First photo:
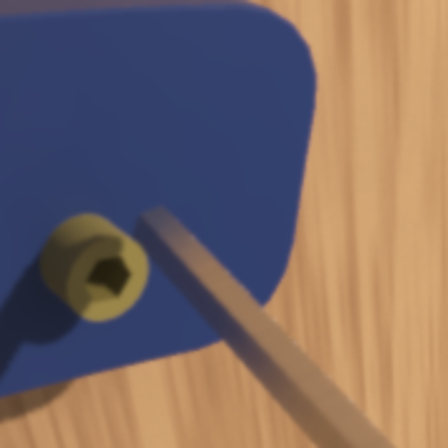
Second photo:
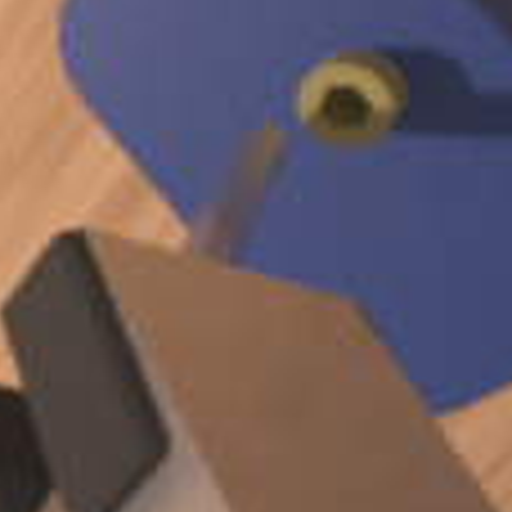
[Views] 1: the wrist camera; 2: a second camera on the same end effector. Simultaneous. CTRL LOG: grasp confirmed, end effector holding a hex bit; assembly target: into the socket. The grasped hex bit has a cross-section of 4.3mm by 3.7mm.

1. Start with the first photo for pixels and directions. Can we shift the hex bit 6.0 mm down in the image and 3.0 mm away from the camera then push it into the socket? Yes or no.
No. Swing the hex bit's rear end 6° up in the image, pivoting on its tip. Turn it 16° clockwise, as seen from its rear end. Then make that move, and slide it straight in.
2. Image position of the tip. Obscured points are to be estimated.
(153, 226)
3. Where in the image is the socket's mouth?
(108, 279)
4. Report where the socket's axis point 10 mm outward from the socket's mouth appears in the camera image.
(160, 323)
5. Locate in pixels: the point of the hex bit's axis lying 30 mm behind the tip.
(324, 412)
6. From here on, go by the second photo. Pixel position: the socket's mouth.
(344, 106)
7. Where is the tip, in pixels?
(264, 141)
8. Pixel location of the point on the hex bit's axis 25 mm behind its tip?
(218, 236)
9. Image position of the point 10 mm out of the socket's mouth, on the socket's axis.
(319, 136)
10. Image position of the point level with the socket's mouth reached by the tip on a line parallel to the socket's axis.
(276, 128)
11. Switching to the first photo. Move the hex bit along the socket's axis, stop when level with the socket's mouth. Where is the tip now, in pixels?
(130, 210)
